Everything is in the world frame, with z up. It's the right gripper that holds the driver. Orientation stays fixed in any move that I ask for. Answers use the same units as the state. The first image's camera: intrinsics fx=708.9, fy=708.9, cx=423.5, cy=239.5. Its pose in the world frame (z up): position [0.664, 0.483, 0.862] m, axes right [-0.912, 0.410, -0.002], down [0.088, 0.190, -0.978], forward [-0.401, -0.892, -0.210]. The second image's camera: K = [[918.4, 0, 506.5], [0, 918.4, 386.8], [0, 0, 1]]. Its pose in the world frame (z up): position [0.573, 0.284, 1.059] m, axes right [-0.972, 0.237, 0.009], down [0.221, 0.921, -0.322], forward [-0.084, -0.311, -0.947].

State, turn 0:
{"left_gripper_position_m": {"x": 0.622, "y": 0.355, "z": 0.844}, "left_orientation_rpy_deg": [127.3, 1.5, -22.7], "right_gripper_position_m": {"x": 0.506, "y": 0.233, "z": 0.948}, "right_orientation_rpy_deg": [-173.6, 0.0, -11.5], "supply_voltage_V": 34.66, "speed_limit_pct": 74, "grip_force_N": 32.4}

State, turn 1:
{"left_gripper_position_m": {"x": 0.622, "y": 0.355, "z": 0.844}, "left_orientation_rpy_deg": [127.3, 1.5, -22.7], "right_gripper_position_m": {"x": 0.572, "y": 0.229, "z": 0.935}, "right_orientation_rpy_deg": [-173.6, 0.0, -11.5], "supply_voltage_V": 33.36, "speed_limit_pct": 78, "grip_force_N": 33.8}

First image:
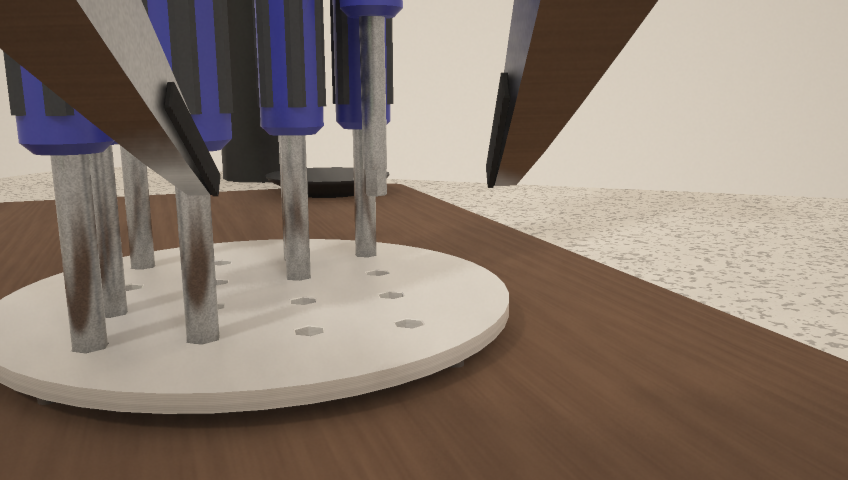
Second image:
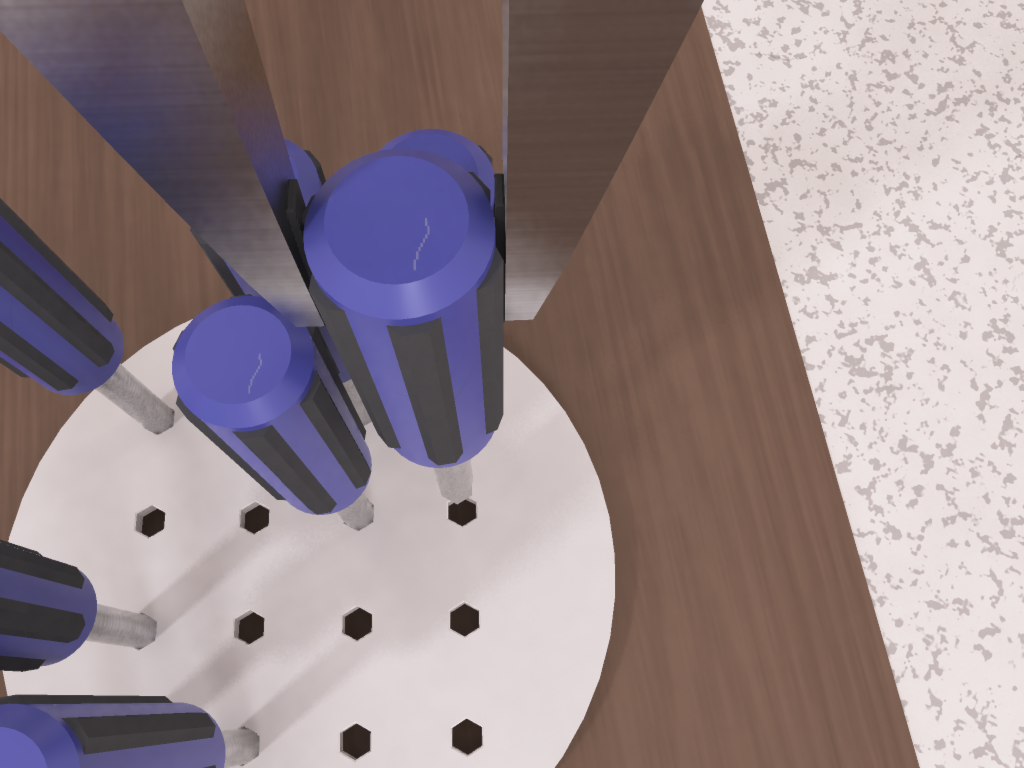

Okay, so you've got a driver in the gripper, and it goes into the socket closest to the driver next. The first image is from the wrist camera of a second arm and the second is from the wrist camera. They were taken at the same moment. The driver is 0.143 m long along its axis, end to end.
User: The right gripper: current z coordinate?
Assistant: 0.935
